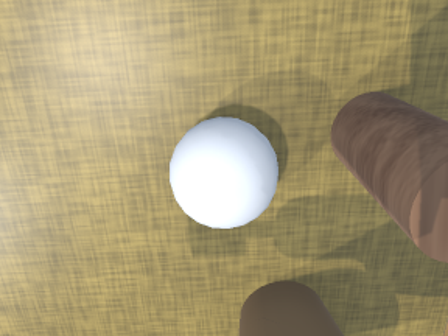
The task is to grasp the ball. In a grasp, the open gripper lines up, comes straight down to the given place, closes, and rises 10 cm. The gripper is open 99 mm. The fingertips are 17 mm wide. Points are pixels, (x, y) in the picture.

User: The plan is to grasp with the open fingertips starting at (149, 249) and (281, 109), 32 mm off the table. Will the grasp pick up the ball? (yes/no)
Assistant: yes
